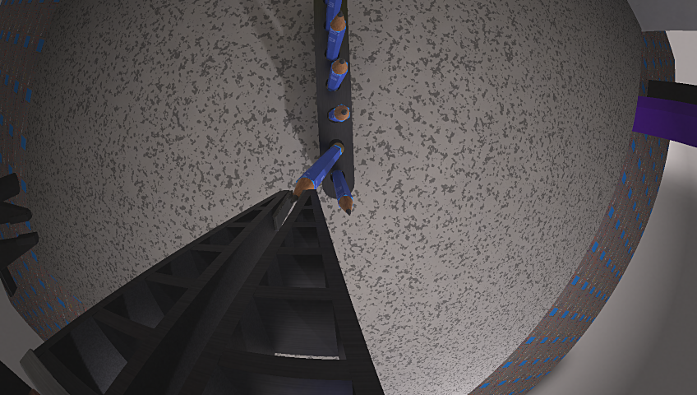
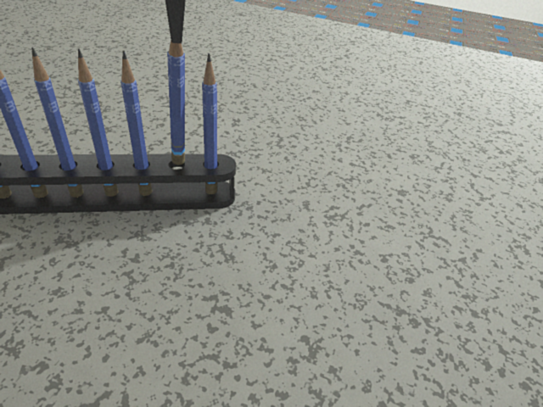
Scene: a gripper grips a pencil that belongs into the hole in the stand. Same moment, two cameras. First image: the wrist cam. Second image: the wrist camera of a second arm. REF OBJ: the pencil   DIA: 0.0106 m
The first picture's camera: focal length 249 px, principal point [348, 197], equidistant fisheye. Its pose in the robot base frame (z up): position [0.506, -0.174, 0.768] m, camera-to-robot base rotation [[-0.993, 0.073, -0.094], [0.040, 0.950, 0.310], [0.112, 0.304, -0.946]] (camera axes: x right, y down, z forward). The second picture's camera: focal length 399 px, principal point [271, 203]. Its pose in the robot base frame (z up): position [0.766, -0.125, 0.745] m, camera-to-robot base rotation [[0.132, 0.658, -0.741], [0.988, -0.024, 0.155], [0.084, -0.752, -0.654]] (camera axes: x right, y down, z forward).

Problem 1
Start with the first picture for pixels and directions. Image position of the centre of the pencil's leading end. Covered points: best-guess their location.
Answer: [338, 148]
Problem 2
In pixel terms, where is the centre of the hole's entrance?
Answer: [336, 146]
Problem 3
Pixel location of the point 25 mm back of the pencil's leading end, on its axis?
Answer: [332, 154]
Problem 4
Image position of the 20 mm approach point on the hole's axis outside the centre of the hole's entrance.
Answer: [337, 149]
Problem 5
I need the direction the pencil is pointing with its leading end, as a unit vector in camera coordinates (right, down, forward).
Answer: [0.12, -0.37, 0.92]
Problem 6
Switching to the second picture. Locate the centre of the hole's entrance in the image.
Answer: [176, 164]
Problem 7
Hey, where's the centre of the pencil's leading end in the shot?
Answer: [178, 160]
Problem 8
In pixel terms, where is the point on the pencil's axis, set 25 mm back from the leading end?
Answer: [177, 139]
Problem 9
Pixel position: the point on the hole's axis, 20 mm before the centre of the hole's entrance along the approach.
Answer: [174, 143]
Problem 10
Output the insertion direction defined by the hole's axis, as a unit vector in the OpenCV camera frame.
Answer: [-0.08, 0.75, 0.65]
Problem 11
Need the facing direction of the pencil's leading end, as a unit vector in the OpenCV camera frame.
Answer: [-0.17, 0.58, 0.80]
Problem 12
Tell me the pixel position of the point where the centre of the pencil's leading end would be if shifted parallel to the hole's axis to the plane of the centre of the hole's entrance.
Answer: [178, 163]
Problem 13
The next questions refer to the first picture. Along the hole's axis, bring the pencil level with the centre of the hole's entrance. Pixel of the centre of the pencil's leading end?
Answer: [337, 148]
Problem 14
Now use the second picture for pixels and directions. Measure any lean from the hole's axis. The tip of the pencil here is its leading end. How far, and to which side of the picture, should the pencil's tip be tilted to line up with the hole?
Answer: 2° to the right
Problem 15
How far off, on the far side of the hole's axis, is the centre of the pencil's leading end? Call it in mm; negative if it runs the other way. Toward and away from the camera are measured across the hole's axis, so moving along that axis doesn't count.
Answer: 1.3
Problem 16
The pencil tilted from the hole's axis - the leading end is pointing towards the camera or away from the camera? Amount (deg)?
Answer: 14° away
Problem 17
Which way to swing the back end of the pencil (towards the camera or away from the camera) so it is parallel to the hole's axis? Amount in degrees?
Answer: 14° away
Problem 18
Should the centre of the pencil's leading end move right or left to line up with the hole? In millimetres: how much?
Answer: 1.5 mm left
